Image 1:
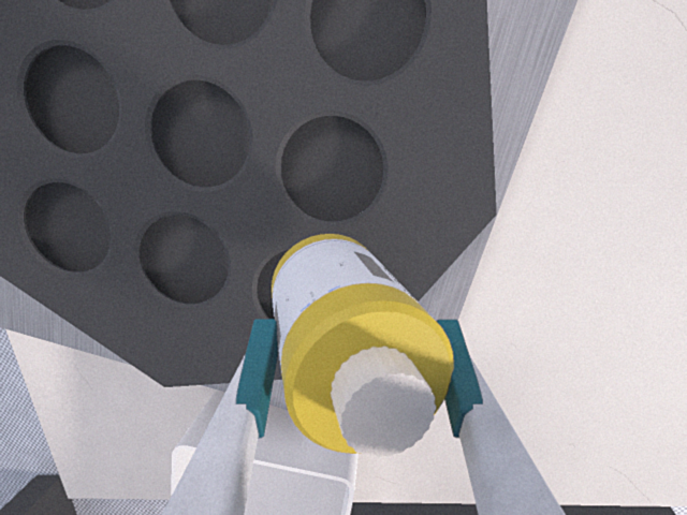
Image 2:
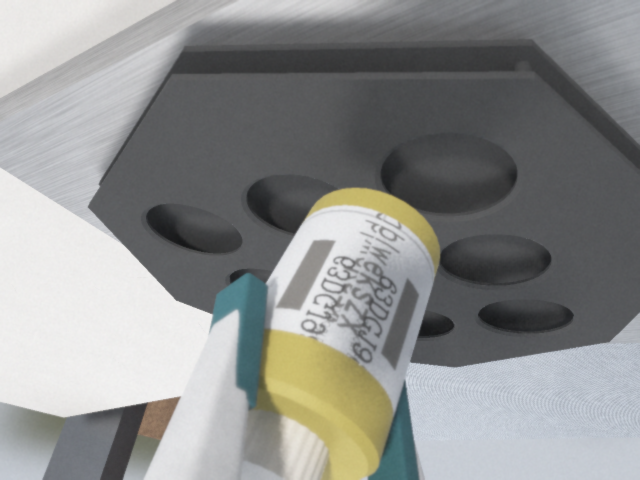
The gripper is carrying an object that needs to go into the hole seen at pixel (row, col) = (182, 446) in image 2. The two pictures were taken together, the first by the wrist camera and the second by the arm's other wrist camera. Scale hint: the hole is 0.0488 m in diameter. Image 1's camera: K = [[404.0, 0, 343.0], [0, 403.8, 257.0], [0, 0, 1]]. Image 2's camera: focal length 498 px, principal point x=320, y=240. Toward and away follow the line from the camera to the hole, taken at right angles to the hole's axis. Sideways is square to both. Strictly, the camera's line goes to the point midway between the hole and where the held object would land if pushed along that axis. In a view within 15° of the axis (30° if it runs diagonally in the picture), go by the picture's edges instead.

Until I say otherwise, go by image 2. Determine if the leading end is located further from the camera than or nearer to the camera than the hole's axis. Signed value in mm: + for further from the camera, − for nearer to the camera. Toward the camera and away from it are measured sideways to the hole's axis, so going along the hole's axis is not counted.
-3.0
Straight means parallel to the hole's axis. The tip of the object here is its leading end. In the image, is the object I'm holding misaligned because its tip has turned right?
Yes
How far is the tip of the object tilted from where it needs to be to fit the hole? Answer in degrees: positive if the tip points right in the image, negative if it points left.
+11°
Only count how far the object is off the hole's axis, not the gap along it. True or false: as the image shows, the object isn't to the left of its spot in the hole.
False
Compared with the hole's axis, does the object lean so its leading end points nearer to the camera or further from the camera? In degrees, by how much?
15° further
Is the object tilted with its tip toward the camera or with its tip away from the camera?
It's tilted 15° with its tip away from the camera.
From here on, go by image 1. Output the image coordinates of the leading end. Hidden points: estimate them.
x=326, y=285
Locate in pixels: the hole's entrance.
x=301, y=294
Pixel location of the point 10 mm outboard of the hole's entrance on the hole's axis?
x=297, y=302
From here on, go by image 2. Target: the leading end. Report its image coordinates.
x=372, y=240
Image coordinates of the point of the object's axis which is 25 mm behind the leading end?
x=348, y=293
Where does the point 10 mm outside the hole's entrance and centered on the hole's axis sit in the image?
x=445, y=204
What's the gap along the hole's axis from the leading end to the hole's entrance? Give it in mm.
28.8 mm
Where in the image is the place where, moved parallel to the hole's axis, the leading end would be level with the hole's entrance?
x=380, y=173
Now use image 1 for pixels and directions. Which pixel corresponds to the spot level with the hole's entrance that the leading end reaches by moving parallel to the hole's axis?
x=335, y=265
